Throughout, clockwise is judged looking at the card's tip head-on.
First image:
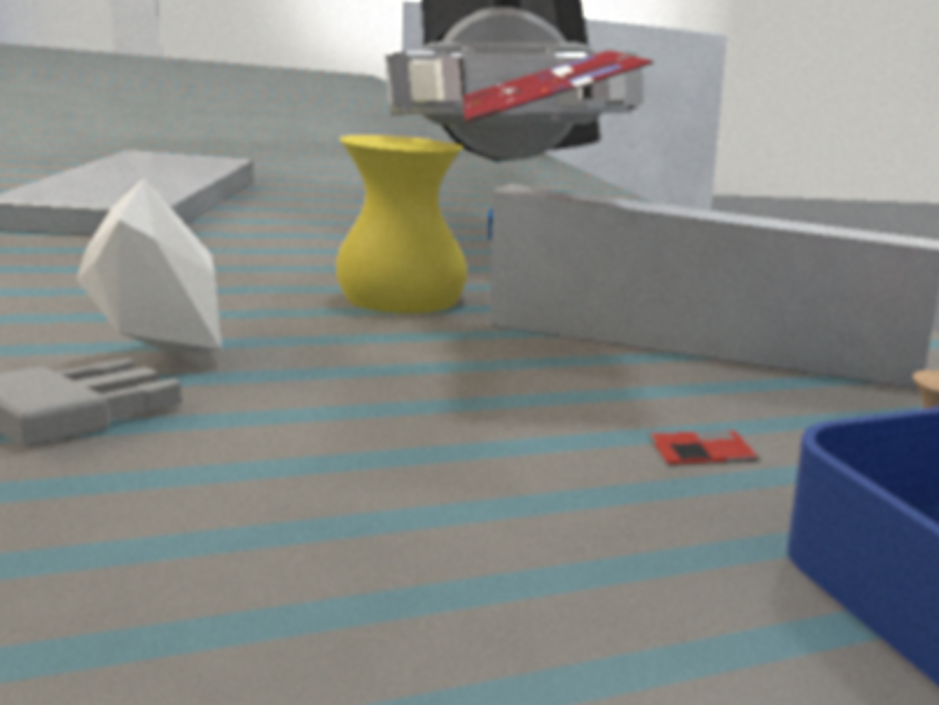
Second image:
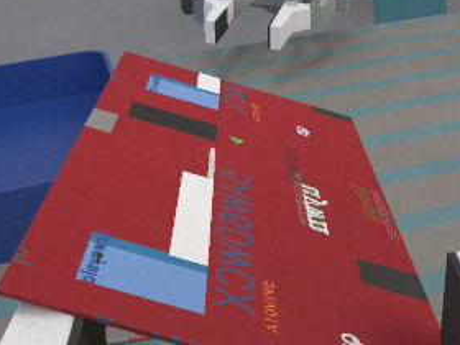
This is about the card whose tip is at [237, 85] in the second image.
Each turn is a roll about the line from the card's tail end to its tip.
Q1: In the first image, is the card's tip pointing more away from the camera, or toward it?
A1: Toward
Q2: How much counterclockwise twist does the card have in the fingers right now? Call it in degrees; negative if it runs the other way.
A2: 17
